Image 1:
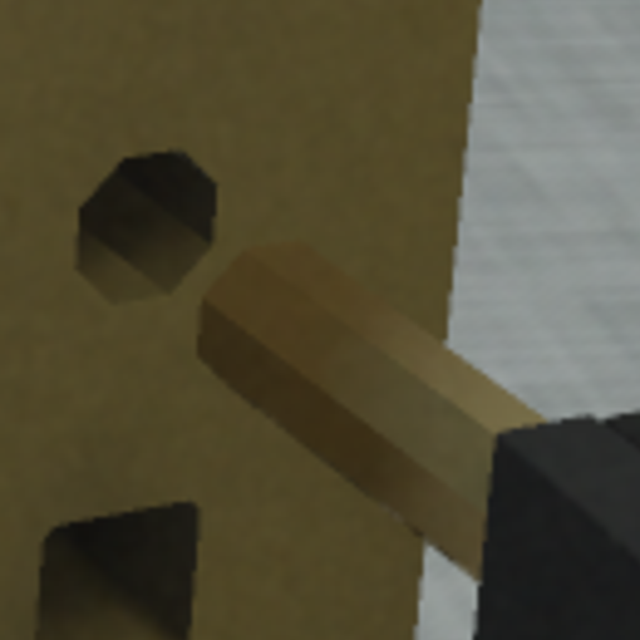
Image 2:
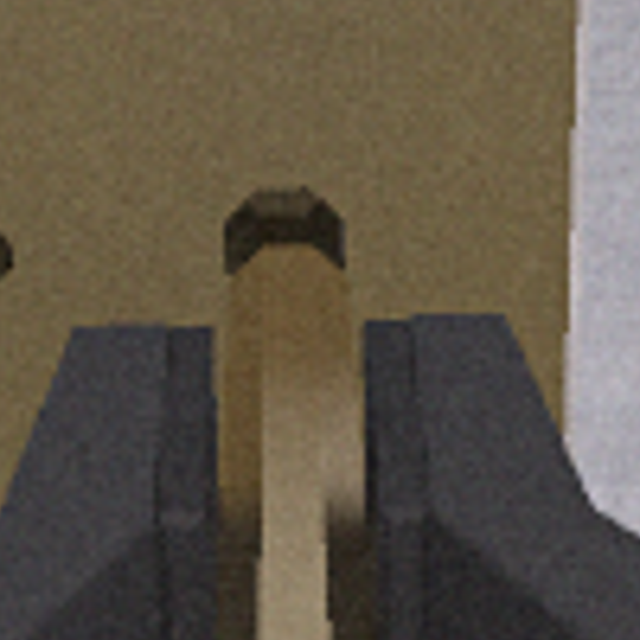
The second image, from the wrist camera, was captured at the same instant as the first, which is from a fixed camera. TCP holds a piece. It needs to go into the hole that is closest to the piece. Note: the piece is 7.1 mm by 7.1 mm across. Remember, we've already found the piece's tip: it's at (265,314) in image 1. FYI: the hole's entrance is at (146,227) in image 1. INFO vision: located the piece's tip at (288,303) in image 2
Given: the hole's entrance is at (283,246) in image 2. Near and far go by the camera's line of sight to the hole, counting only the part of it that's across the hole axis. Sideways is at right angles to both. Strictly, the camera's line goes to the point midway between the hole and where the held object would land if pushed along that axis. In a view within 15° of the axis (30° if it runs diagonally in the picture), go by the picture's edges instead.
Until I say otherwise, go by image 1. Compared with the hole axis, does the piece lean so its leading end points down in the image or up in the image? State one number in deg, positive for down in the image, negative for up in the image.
0

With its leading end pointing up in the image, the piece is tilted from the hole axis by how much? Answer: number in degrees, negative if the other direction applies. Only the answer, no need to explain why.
0

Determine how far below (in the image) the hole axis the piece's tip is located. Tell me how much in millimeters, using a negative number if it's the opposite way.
-0.1

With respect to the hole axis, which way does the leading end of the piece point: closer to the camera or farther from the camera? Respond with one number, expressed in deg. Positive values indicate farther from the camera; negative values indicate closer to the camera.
0
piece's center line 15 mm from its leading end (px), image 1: (446,452)
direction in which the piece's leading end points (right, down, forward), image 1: [-0.45, -0.33, 0.83]
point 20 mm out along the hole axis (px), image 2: (286,362)
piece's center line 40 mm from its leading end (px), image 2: (293,591)
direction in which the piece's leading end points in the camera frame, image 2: [0.04, -0.50, 0.86]
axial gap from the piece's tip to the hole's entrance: 10.3 mm
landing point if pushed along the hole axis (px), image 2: (287,247)
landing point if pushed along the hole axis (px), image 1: (150,227)
